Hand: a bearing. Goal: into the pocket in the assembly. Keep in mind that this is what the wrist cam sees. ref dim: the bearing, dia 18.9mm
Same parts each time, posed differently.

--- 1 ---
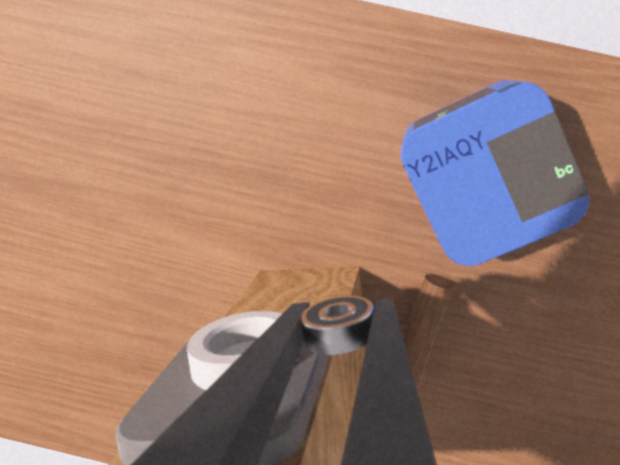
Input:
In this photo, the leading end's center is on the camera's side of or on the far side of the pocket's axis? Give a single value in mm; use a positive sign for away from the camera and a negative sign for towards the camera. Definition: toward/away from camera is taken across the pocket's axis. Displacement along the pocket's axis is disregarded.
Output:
-13.3

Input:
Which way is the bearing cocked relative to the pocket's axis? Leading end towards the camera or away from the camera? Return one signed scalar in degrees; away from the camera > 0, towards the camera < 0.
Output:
-1

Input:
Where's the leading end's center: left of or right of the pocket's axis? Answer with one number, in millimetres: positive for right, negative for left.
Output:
+25.5
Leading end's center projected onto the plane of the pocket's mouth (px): (341, 341)
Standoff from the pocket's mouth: 1.8 mm

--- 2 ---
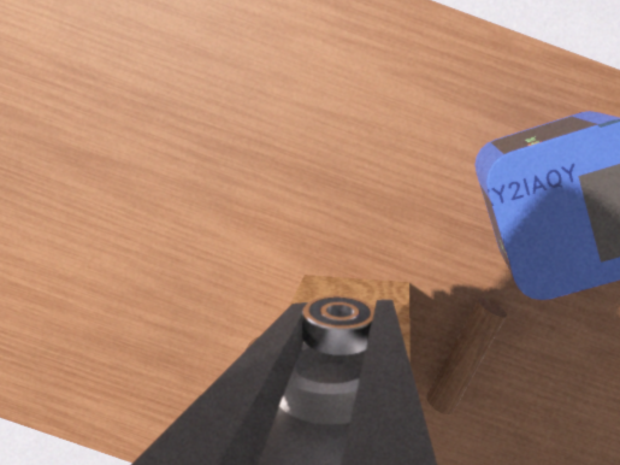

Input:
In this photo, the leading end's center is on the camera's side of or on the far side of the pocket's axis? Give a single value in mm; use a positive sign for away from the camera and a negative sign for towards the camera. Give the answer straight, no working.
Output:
+3.3

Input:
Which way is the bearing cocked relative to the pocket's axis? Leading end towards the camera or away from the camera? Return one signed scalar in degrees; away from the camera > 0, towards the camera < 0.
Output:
0

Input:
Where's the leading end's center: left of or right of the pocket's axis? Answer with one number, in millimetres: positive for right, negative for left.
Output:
+1.3
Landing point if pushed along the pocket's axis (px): (337, 352)
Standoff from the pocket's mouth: 4.9 mm

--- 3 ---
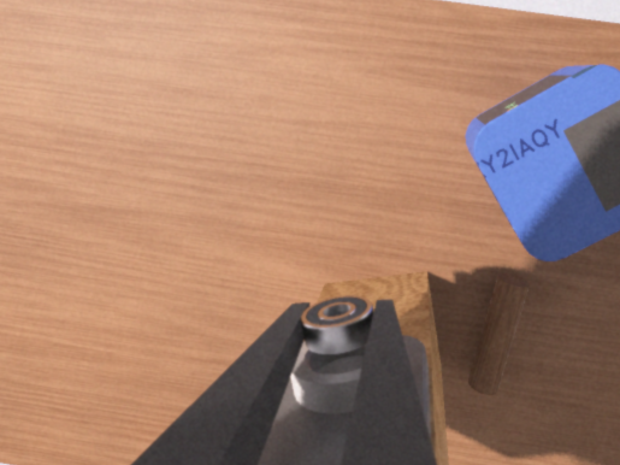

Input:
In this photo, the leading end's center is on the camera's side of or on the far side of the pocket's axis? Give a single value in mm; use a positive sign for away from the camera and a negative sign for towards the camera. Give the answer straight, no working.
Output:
+0.1

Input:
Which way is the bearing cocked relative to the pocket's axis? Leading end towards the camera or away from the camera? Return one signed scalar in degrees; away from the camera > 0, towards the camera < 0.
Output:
0

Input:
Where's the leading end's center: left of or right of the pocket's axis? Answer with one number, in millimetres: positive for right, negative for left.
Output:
-0.1
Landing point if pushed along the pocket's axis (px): (344, 350)
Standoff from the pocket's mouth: 4.5 mm
